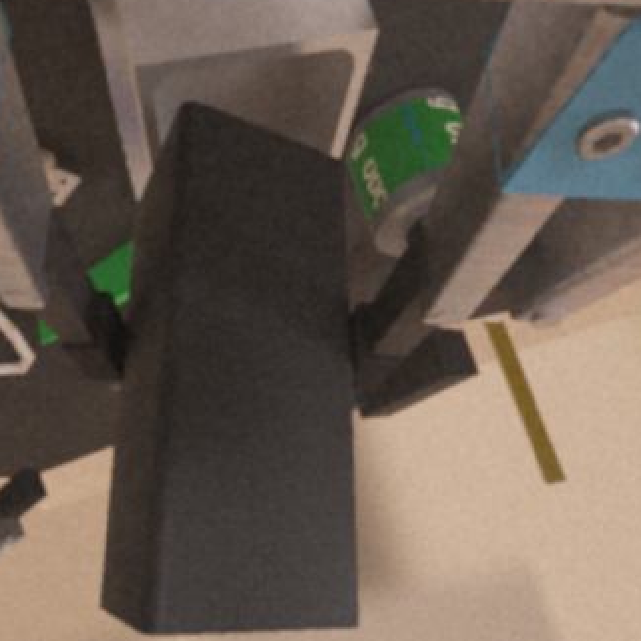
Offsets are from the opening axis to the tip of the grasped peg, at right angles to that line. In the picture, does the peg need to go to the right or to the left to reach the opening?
It needs to go to the right.
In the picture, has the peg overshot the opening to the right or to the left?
It has overshot to the left.
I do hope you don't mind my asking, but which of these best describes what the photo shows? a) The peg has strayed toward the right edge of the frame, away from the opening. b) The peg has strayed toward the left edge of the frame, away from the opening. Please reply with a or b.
b
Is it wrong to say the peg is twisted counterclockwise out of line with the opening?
Yes
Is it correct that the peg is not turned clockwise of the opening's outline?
No
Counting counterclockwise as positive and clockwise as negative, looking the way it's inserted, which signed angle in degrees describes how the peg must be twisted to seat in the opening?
23°
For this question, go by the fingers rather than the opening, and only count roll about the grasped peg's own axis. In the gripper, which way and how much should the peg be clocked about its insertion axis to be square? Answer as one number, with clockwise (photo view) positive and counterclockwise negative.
-23°
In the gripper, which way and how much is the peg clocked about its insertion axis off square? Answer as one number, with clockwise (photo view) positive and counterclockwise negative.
23°
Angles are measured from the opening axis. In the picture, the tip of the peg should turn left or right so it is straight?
left
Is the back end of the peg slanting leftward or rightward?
It slants leftward.
